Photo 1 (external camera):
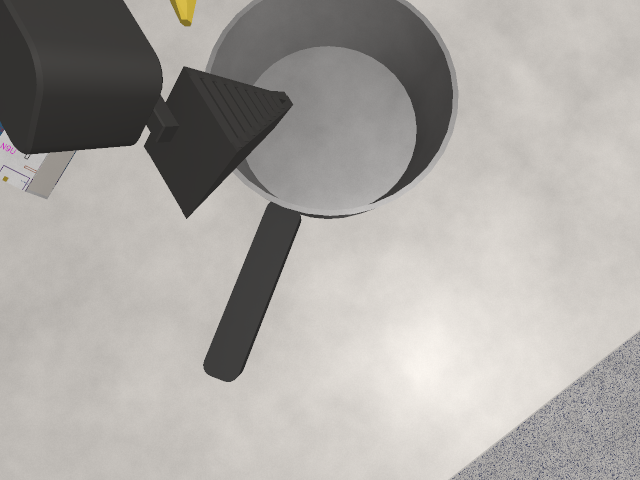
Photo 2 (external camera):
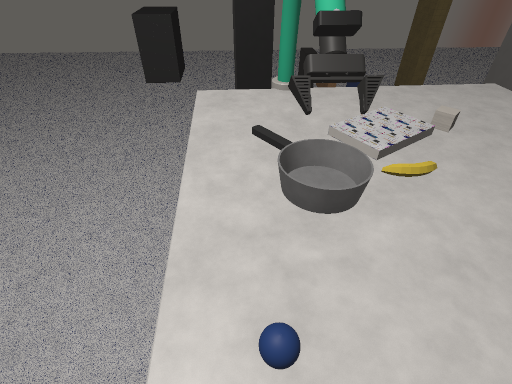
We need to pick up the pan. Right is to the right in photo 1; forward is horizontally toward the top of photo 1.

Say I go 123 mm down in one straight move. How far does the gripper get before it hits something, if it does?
About 69 mm
